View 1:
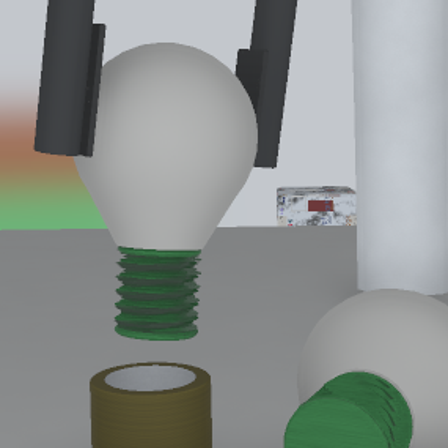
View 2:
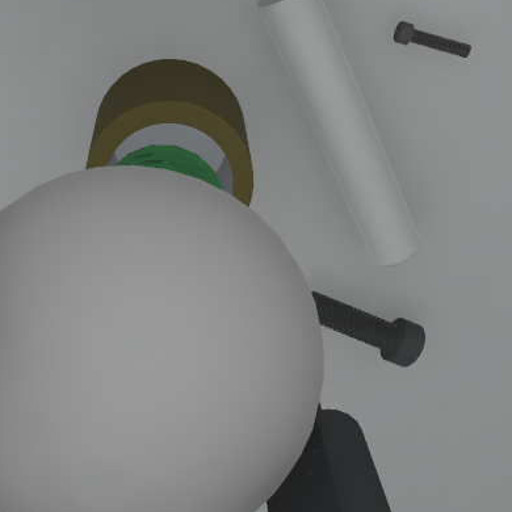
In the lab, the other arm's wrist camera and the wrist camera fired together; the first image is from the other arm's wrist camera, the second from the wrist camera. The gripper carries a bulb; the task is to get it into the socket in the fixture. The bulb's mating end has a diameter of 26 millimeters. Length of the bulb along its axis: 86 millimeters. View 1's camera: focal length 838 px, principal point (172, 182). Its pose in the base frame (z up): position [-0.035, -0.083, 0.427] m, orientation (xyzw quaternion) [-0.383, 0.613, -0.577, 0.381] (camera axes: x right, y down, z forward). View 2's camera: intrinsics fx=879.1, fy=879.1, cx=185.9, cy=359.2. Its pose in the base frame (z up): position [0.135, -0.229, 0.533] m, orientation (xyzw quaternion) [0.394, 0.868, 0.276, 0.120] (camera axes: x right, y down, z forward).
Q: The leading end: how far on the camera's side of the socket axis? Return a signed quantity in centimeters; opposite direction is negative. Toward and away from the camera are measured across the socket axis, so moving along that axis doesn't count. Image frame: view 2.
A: 0.17
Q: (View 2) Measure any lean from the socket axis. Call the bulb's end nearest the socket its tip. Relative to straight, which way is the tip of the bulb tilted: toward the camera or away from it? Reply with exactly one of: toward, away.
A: away
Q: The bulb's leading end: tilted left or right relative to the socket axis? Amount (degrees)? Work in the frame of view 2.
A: right, 4°
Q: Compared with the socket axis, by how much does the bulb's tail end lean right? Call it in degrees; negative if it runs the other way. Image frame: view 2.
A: -4
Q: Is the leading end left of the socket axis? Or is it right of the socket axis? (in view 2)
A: left
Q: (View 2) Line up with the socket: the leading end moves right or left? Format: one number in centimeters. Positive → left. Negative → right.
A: -0.11
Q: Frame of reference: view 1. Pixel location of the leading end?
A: (155, 333)
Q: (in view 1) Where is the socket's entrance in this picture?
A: (150, 377)
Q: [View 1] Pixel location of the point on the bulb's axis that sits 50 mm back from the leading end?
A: (163, 166)
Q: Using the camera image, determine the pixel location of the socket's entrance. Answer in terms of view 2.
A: (169, 185)
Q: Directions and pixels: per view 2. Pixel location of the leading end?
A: (163, 204)
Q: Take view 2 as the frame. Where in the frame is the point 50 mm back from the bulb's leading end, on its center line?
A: (136, 331)
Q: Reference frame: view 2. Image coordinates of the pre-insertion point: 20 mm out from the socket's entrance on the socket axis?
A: (168, 227)
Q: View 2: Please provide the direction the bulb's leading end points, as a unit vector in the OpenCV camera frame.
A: [0.06, -0.54, 0.84]
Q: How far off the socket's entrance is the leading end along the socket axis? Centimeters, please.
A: 1.32 cm
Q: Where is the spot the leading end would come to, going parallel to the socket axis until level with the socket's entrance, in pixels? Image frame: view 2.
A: (164, 177)
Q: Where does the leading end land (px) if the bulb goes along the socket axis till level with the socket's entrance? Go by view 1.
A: (157, 377)
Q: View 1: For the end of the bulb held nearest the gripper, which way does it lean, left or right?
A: right
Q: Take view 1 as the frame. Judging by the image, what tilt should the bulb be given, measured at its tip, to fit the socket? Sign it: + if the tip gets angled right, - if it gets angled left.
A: 4°
